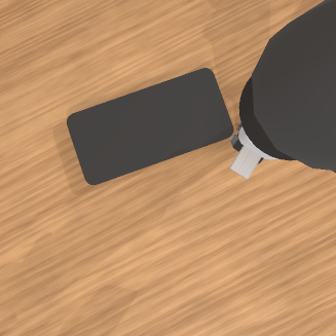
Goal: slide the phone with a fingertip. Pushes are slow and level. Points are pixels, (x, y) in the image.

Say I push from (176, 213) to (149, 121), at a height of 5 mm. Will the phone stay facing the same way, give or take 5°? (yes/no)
yes
